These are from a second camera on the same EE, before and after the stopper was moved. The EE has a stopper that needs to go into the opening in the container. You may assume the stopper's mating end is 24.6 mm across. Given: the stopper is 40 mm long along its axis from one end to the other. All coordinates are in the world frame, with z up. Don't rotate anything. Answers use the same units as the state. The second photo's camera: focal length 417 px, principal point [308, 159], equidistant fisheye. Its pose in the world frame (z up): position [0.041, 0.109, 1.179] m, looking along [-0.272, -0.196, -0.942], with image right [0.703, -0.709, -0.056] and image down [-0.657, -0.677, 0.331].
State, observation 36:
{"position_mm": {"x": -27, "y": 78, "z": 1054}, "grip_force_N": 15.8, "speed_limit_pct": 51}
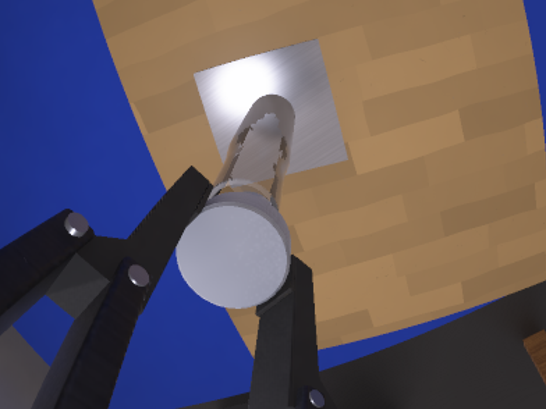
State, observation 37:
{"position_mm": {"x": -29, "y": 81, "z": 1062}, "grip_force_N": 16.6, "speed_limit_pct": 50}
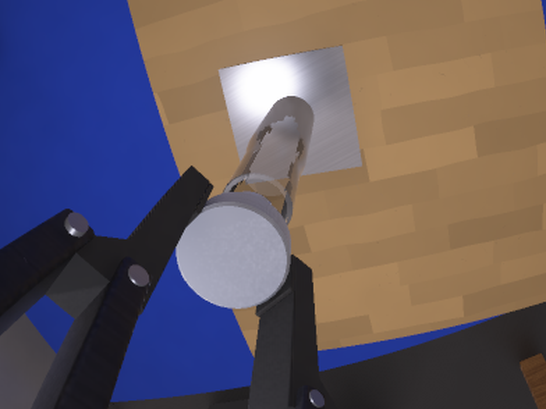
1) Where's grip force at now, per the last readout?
16.6 N
